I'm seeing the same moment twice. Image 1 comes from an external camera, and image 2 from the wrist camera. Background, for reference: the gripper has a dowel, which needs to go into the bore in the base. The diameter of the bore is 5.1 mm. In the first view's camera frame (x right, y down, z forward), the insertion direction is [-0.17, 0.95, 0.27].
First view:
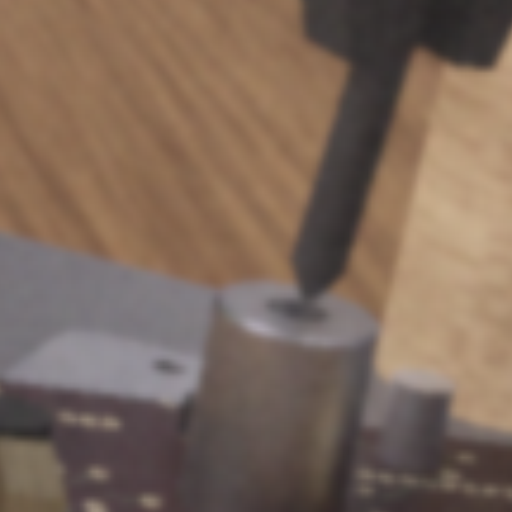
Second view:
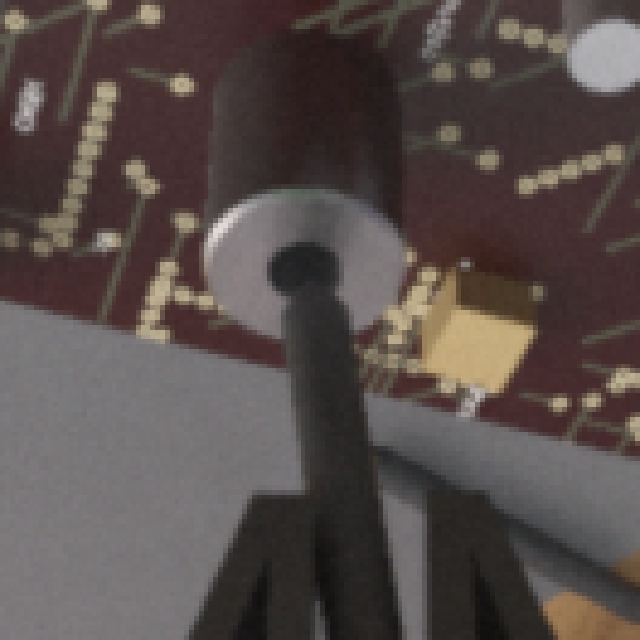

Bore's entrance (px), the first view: (298, 310)
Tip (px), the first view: (307, 298)
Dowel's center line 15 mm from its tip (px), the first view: (364, 115)
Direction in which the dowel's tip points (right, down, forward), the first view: [-0.27, 0.94, 0.22]
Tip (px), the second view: (311, 288)
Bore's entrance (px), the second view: (305, 272)
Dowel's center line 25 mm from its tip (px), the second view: (358, 595)
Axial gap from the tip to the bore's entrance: 1.1 mm
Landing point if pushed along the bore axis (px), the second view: (311, 277)
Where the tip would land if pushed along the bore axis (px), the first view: (304, 311)

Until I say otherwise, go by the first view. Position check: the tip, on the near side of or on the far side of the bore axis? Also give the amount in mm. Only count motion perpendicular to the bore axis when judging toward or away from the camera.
Near side, 0.1 mm

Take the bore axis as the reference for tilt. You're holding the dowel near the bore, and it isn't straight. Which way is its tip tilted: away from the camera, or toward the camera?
toward

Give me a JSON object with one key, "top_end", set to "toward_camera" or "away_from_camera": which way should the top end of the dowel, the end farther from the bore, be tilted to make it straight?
{"top_end": "toward_camera"}

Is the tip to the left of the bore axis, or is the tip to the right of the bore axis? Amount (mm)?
Right, 0.5 mm
